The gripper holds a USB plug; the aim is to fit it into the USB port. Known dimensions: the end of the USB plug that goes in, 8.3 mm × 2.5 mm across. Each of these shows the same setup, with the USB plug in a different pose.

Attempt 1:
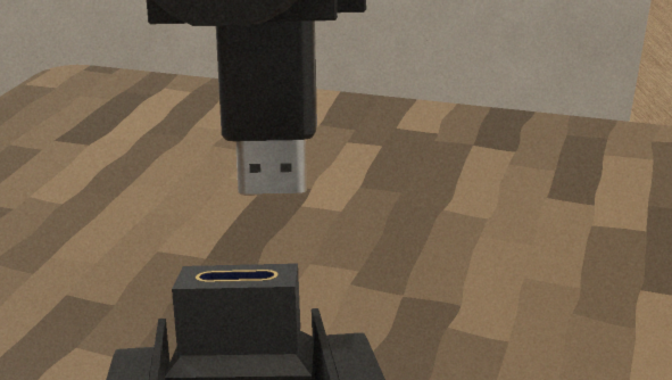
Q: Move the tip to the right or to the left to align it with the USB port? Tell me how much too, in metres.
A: Left, 0.0047 m

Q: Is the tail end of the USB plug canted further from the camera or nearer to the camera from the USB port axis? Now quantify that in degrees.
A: Further, 1.6°

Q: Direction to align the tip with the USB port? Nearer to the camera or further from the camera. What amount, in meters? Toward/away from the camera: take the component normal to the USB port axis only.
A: Nearer, 0.0093 m

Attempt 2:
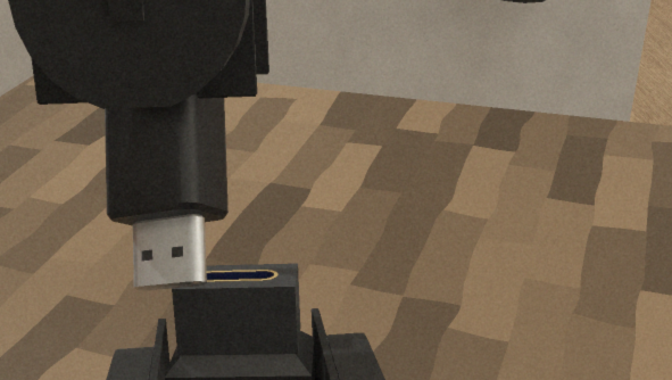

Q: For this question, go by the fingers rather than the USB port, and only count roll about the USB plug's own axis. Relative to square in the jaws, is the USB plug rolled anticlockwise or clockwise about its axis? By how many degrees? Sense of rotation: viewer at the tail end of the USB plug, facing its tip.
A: Clockwise, 21.7°

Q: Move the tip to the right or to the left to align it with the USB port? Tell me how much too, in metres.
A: Right, 0.0072 m

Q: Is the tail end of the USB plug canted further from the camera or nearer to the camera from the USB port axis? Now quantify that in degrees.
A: Further, 25.7°

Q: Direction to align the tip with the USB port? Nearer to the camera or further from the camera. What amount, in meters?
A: Further, 0.0099 m

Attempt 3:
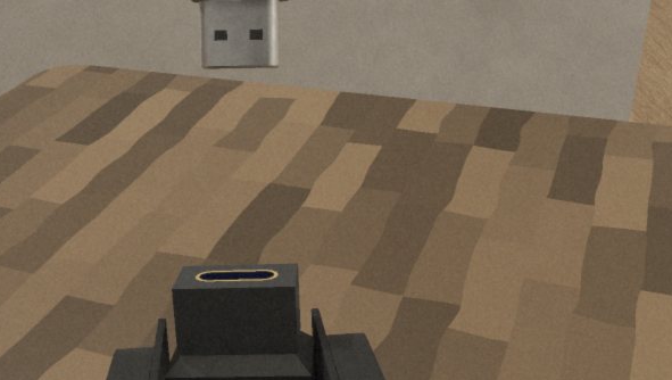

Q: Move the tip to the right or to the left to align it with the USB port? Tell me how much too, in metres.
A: Left, 0.0018 m

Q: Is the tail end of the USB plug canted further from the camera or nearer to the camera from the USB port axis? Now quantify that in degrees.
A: Further, 8.2°

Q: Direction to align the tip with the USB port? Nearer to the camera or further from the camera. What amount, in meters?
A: Further, 0.0002 m

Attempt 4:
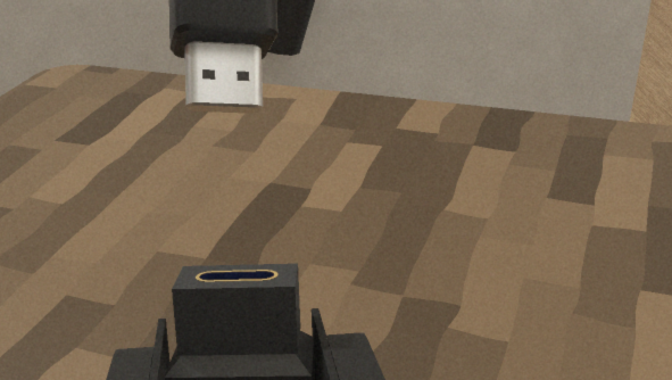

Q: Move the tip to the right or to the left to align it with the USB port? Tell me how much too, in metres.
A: Right, 0.0001 m

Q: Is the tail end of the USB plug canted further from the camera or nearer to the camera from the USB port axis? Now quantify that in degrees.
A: Further, 27.5°

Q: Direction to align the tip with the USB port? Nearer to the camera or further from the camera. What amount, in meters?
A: 0.0000 m

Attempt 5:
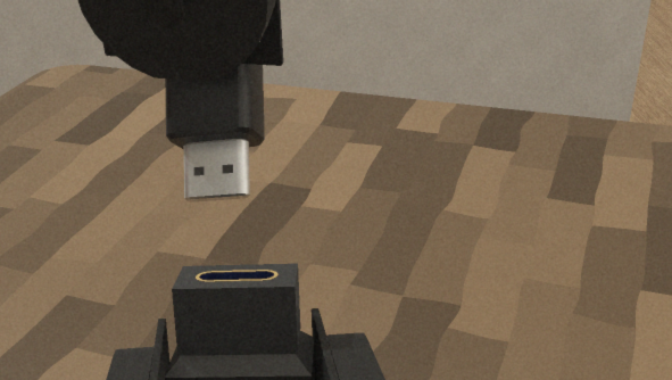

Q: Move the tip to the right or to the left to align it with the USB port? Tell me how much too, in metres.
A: Right, 0.0017 m

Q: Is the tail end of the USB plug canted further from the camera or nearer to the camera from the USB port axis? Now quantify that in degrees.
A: Further, 24.3°

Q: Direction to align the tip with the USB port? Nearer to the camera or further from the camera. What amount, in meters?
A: Nearer, 0.0109 m

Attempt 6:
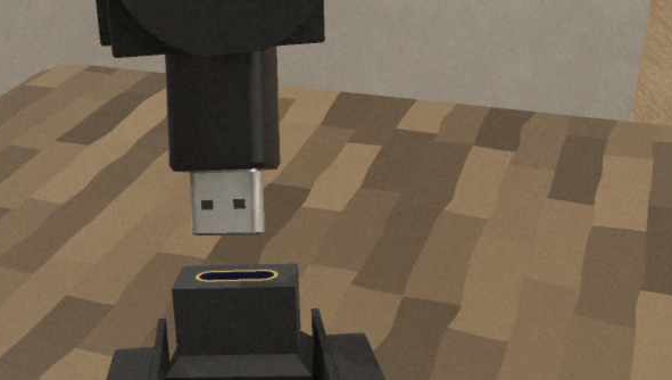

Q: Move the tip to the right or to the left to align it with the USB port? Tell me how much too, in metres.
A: Right, 0.0007 m

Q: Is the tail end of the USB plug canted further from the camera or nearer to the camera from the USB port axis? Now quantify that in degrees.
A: Further, 14.3°

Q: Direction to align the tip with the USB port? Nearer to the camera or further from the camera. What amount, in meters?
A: Further, 0.0015 m

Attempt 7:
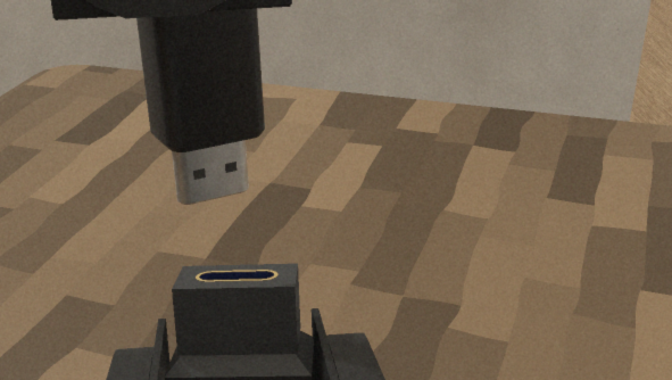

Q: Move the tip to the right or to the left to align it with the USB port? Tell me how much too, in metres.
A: Right, 0.0020 m

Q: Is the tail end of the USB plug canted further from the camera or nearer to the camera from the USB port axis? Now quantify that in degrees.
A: Nearer, 7.8°

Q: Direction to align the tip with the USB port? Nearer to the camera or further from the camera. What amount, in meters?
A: Nearer, 0.0004 m

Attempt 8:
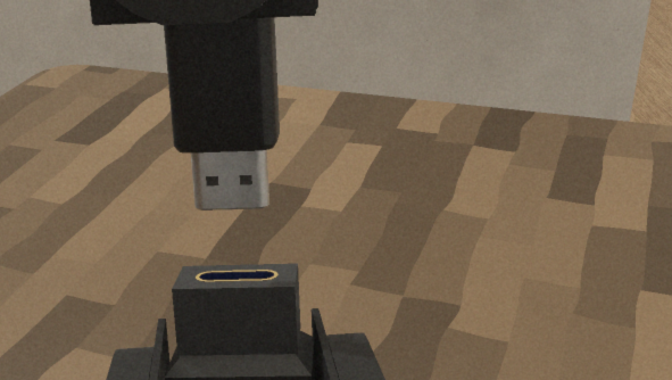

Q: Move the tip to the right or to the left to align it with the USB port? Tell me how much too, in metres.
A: 0.0000 m

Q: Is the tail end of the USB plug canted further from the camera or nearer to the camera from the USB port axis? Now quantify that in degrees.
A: 0.0°

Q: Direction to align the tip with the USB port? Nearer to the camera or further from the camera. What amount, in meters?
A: 0.0000 m
